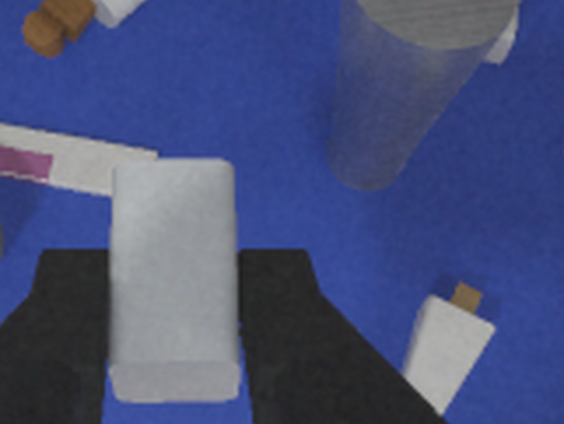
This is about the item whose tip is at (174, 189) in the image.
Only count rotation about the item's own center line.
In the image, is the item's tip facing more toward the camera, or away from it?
away
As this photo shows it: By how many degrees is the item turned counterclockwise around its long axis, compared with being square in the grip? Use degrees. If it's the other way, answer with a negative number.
2
